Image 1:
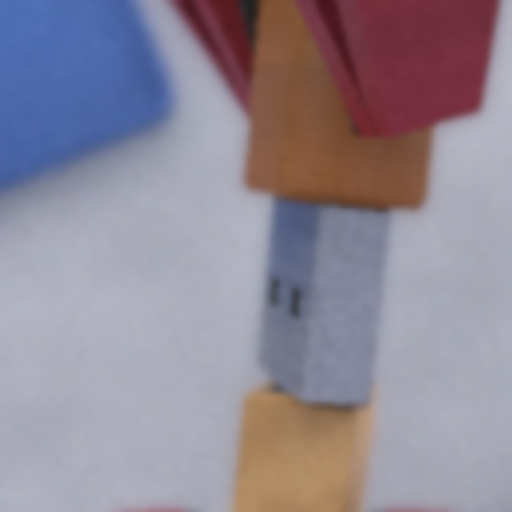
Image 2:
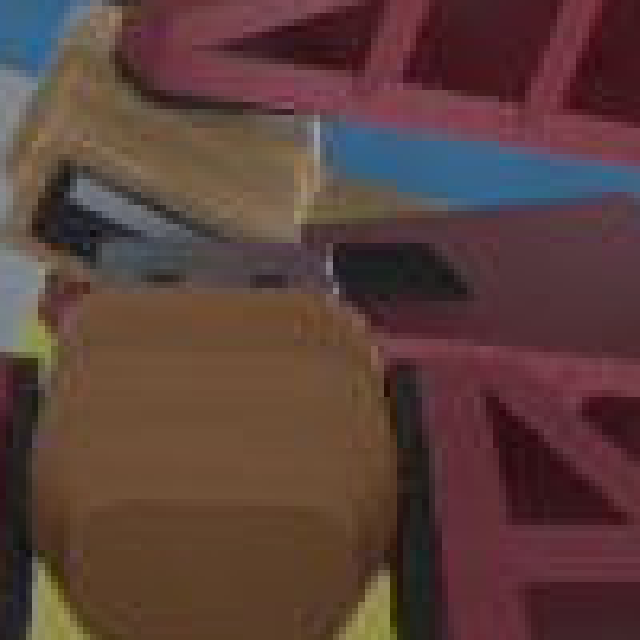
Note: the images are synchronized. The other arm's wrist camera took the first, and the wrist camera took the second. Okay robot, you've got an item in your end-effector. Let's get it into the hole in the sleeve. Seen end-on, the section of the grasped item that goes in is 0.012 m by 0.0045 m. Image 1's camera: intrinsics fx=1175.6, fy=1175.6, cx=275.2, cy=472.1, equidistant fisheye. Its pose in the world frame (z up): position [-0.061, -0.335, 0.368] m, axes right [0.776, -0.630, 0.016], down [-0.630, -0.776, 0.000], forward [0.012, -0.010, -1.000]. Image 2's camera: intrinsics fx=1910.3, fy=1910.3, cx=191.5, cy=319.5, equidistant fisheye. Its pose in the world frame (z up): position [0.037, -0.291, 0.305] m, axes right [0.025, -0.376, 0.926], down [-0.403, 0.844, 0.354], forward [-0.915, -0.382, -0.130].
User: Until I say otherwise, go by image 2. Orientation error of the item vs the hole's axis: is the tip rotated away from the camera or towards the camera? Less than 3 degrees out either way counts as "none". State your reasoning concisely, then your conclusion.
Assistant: Tip at (214, 280)
30 mm back along its center line: (211, 567)
If it were straight, that would be at (189, 559)
The difference has a component of 6.1 px away from the camera
At about 22.44 px/mm, that's 6.1 / 22.44 = 0.3 mm
Its tail end leans asin(0.3 / 30) = 1° that way, so its tip points towards the camera
Final answer: none

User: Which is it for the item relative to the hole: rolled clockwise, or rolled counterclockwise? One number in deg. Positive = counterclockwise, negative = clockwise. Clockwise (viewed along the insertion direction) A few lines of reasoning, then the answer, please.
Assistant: Across its tip, its midline runs from (101, 276) to (327, 283)
Matched to the hole, that would run from (112, 232) to (314, 327)
So it's rolled about 25° counterclockwise
Final answer: 25

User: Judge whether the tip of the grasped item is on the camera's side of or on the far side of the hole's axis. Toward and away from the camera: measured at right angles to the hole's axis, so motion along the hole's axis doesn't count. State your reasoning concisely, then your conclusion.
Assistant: Image 2: tip at (214, 280), hole at (146, 245)
Image 1: tip at (309, 387), hole at (317, 384)
Let g be the gap along the axis, d the offset away from image 2's camera, and s the offset to the right in image 2
s ≈ 3.8 mm
In image 2 it looks 1.1 mm out along the axis: 0.35 g + 0.94 d - 0.05 s = 1.1
In image 1 it looks -0.2 mm out along the axis: 0.99 g - 0.03 d - 0.13 s = -0.2
Solving: g = 0.3 mm, d = 1.2 mm
Final answer: far side
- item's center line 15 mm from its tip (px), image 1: (334, 154)
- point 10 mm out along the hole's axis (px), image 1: (333, 237)
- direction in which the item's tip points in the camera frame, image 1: [-0.10, 0.96, 0.24]
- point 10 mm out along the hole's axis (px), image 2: (133, 316)
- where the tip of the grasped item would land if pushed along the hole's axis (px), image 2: (214, 277)
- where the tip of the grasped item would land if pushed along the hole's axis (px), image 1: (308, 392)

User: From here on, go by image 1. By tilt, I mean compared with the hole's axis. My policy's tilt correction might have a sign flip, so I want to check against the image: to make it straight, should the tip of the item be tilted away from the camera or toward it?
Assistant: The tip should be tilted toward the camera.

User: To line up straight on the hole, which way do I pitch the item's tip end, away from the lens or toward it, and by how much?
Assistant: Toward the lens, 2°
